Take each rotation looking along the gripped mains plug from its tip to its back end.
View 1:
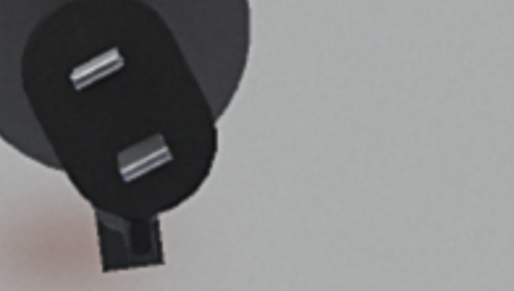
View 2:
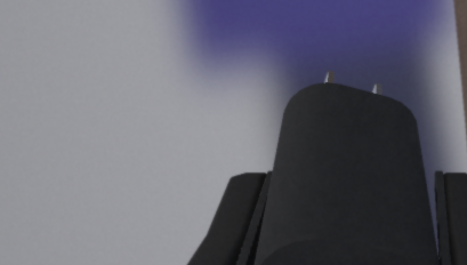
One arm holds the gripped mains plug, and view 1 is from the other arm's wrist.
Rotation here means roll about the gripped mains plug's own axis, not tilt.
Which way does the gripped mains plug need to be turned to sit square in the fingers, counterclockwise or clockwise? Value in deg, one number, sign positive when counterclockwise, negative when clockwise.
-20
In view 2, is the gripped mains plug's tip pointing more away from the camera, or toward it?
Away
